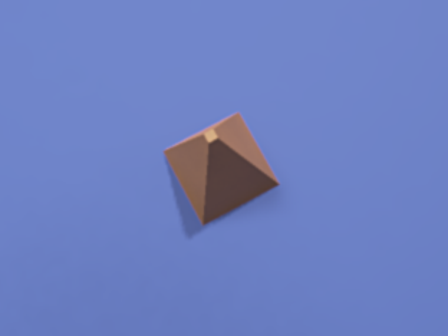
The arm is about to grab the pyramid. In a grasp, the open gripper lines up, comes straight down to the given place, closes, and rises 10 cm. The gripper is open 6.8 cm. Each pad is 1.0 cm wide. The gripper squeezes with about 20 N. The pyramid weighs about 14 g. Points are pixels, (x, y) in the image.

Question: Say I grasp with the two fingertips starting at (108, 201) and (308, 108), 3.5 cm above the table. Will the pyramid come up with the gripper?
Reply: Yes
